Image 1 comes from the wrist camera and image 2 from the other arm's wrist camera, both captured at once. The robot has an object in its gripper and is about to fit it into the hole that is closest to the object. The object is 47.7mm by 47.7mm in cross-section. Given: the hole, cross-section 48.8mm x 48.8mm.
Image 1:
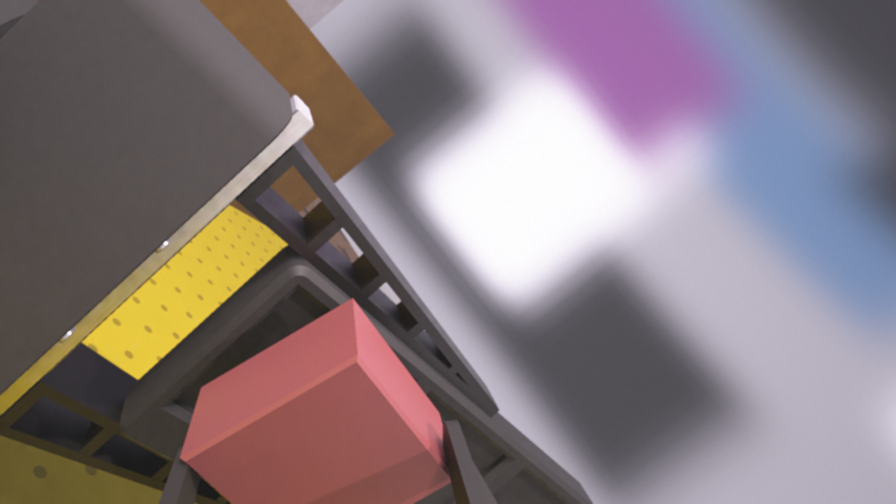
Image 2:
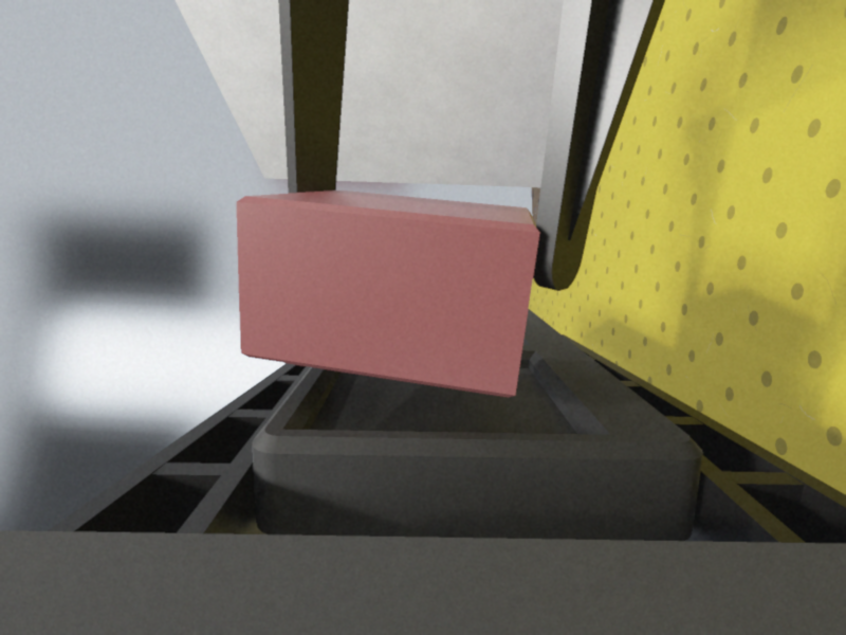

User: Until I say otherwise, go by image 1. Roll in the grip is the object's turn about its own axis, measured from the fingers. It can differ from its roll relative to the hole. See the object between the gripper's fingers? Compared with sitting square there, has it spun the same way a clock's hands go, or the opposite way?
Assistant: It has spun the opposite way to a clock's hands, by 31°.

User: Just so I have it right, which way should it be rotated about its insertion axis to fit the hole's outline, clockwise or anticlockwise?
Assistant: Anticlockwise

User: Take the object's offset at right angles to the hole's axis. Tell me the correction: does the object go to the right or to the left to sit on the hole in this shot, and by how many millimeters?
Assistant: To the left, 7.9 millimeters

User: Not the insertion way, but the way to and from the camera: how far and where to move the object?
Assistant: 3.4 mm farther from the camera

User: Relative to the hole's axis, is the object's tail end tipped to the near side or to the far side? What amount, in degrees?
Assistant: near side, 2°

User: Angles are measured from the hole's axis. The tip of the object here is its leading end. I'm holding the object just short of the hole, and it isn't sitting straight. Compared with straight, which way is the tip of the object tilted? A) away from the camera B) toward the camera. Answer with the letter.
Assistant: A

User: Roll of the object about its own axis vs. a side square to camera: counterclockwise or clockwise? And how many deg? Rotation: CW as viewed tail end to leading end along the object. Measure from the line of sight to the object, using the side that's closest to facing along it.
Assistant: counterclockwise, 33°
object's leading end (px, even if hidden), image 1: (326, 398)
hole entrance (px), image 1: (297, 393)
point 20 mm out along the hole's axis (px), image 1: (303, 441)
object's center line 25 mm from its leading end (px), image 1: (327, 463)
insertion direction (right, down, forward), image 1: [-0.29, -0.43, 0.85]
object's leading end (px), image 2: (402, 335)
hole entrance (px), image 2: (440, 380)
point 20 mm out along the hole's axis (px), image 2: (443, 287)
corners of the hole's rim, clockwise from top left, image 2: (344, 349), (529, 352), (594, 429), (297, 424)
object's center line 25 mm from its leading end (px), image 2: (411, 217)
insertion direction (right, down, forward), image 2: [-0.02, 0.98, 0.19]
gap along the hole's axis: 9.2 mm
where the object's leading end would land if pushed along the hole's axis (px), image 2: (402, 376)
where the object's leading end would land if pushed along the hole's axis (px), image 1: (323, 378)

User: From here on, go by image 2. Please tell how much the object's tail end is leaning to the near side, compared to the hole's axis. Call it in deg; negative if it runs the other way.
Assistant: 6

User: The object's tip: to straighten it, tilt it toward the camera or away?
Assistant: Toward, by 6°.
